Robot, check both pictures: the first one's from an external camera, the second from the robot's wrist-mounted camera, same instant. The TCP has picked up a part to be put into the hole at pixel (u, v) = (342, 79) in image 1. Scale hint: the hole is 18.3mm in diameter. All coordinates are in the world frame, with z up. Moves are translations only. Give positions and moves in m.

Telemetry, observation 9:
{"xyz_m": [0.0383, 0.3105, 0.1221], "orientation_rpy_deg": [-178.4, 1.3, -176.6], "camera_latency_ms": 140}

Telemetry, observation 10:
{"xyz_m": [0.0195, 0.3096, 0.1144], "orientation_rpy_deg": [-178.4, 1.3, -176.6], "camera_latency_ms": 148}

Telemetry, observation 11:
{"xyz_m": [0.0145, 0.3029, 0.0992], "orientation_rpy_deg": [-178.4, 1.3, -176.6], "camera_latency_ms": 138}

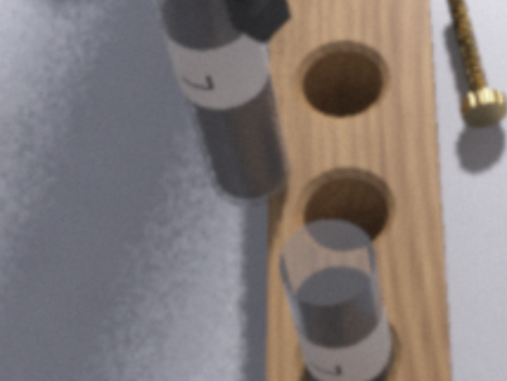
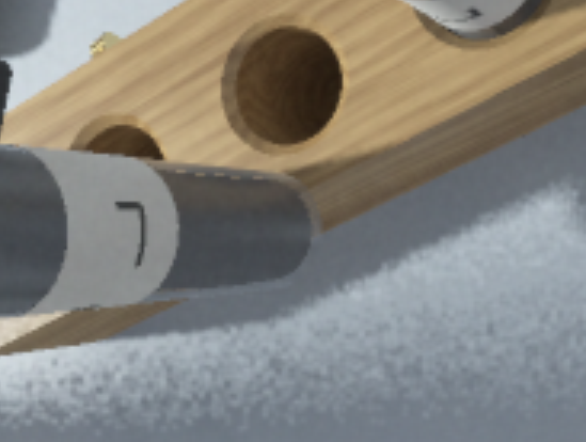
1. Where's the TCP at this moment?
[0.0145, 0.3029, 0.0992]
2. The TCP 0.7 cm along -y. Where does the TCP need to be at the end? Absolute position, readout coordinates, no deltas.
[0.0145, 0.2959, 0.0992]
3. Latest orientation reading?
[-178.4, 1.3, -176.6]
